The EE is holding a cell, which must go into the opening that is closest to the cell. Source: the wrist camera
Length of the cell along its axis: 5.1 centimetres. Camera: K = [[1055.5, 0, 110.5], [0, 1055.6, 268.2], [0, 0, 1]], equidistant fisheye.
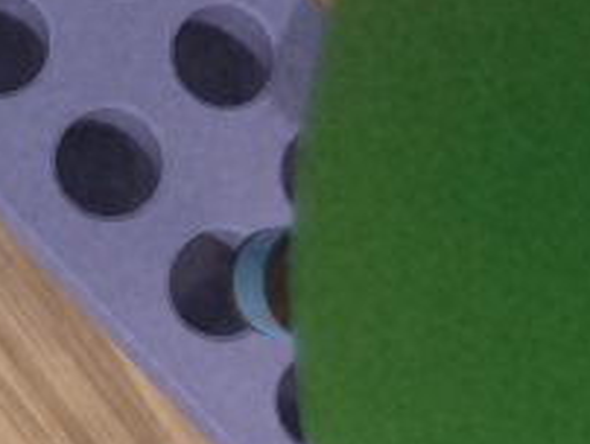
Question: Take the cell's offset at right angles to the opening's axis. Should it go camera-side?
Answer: No.
